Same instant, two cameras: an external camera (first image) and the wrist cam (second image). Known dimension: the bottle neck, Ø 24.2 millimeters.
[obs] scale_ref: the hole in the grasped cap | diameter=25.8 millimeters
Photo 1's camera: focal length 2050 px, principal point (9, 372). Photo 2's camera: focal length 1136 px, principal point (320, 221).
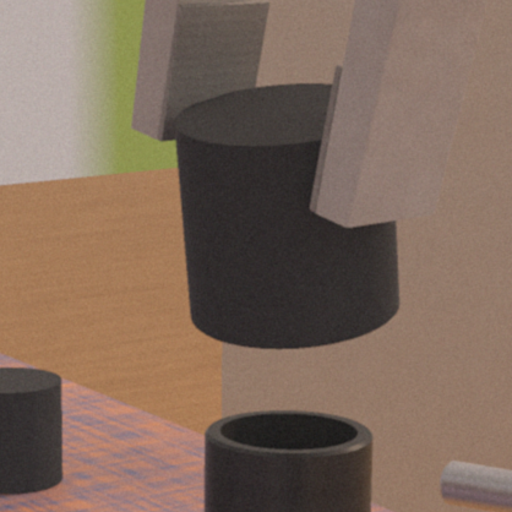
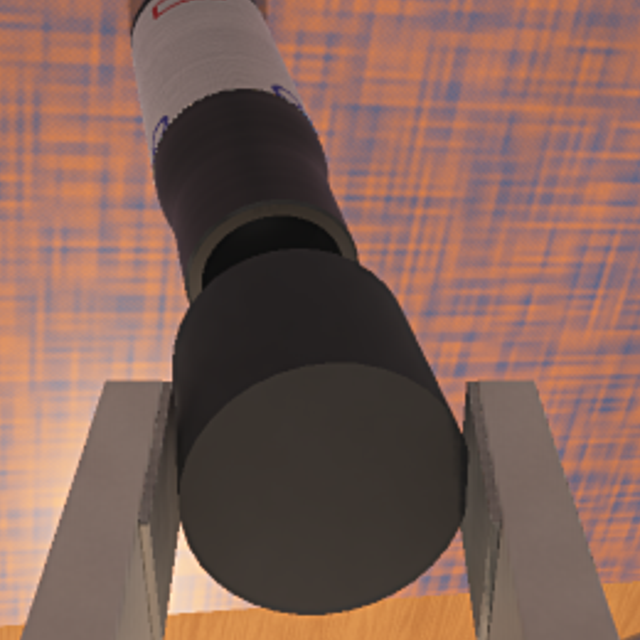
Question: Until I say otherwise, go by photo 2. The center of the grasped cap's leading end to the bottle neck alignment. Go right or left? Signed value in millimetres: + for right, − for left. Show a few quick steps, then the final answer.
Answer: Leading end at (293, 358), bottle neck at (273, 278)
Gap along the axis ≈ 18.0 mm
Pushed straight on, it lands at (268, 278)
Its miss has a component of 5.4 px left
Scale that way ≈ 7.34 px/mm
Offset = 5.4 / 7.34 = 0.7 mm
=> 0.7
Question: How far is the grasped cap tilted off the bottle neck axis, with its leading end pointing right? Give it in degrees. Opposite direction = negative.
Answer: 1
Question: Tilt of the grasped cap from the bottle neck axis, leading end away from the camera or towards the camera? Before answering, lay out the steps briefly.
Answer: Leading end at (293, 358)
20 mm back along its center line: (315, 446)
If it were straight, that would be at (327, 470)
The difference has a component of 24.3 px towards the camera
At about 6.82 px/mm, that's 24.3 / 6.82 = 3.6 mm
Its rear end leans asin(3.6 / 20) = 10° that way, so its leading end points away from the camera
=> Away
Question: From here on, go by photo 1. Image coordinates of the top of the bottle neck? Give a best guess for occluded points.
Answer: (288, 430)
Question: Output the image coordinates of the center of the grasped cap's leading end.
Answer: (294, 309)
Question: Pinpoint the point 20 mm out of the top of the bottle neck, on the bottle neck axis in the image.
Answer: (290, 295)
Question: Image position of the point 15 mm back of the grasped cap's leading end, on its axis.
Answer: (288, 209)
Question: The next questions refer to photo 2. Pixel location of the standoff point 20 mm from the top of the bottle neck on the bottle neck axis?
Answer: (302, 367)
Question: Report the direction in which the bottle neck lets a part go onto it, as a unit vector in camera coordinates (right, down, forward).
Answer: [-0.21, -0.50, 0.84]
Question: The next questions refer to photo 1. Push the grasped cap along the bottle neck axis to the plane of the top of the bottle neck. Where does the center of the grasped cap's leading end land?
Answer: (292, 432)
